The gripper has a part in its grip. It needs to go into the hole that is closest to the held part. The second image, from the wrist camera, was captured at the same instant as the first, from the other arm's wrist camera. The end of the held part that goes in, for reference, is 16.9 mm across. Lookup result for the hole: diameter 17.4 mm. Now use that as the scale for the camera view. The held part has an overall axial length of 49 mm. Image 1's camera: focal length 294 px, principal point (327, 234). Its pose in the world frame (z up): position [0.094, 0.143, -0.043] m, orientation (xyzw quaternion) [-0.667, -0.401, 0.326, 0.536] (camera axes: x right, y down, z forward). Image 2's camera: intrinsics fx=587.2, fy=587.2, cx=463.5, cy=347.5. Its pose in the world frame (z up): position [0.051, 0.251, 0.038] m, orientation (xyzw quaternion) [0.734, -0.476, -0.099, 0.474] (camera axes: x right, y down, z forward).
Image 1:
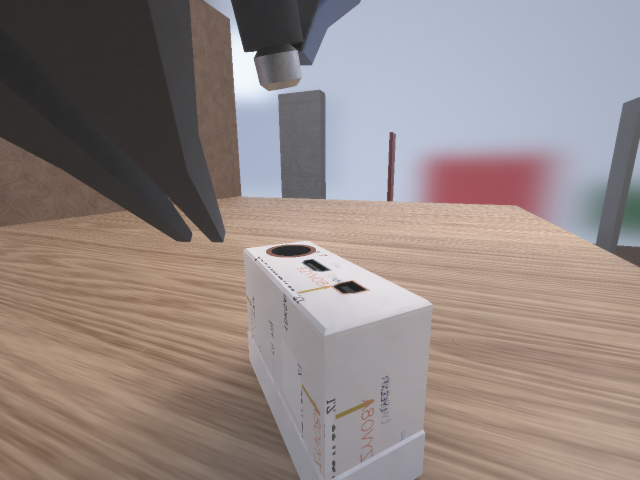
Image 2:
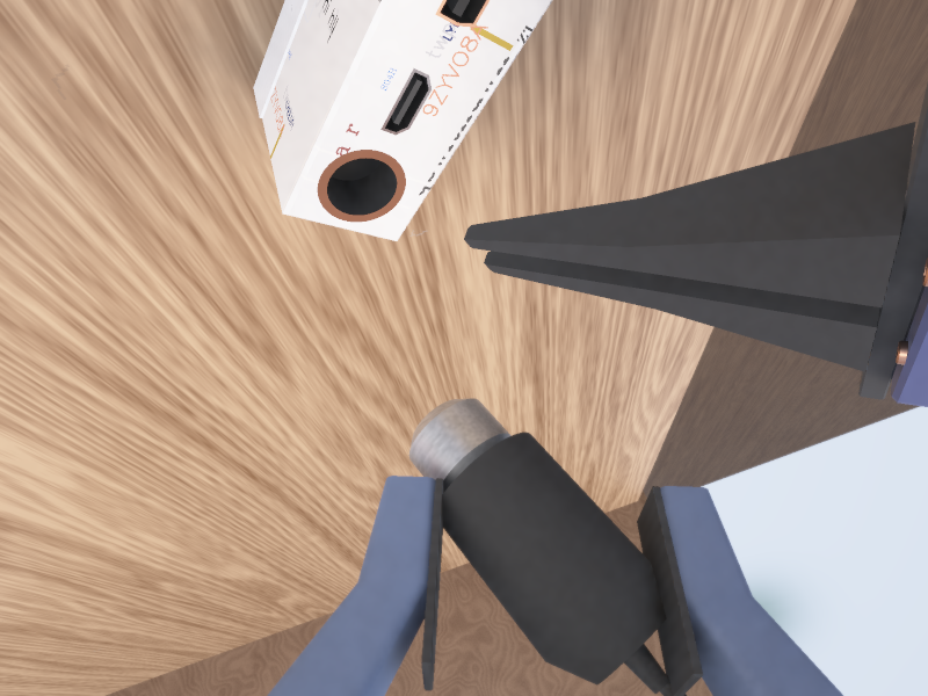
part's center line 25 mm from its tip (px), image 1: (266, 10)
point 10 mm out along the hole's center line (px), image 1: (290, 228)
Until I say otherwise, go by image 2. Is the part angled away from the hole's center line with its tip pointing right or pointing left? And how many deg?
left, 20 degrees
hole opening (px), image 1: (291, 250)
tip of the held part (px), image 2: (438, 422)
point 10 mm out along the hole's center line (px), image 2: (371, 215)
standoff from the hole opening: 66.4 mm
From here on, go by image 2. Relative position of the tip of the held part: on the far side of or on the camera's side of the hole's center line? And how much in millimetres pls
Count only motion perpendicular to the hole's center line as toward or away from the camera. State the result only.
far side, 1.7 mm
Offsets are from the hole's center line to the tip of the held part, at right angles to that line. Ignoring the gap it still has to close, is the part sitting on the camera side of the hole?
No
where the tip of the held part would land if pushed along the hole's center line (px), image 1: (288, 249)
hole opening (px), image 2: (362, 187)
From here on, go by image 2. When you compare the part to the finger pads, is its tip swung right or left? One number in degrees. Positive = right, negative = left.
-40
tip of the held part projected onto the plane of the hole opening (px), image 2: (363, 193)
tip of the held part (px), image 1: (282, 88)
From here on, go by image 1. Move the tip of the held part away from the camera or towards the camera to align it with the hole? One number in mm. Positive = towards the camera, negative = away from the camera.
1.1
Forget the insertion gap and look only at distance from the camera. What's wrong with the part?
Too far from the camera.
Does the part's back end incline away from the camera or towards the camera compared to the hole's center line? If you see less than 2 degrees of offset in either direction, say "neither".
towards
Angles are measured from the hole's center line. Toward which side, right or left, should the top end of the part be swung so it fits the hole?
right
